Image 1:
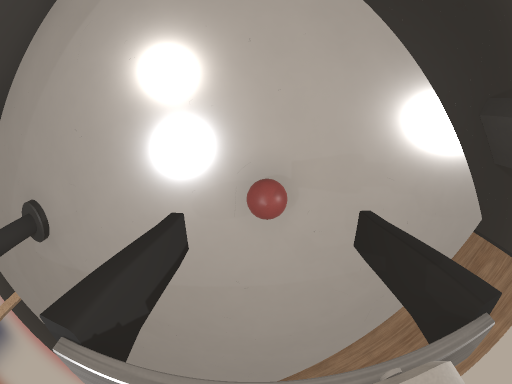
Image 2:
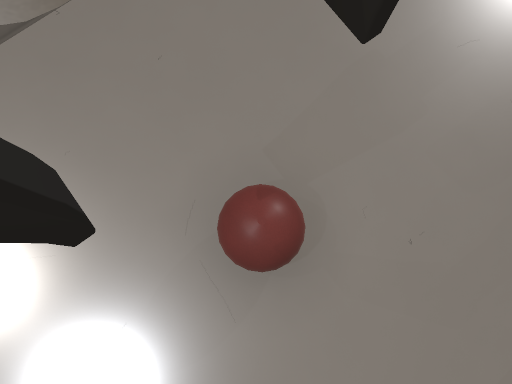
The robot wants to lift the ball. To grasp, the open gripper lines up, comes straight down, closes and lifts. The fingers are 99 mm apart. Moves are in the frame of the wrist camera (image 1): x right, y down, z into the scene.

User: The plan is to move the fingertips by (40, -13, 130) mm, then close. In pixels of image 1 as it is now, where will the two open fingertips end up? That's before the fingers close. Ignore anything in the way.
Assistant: (256, 200) and (338, 199)

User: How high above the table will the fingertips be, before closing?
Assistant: 27 mm

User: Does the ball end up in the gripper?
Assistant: No.
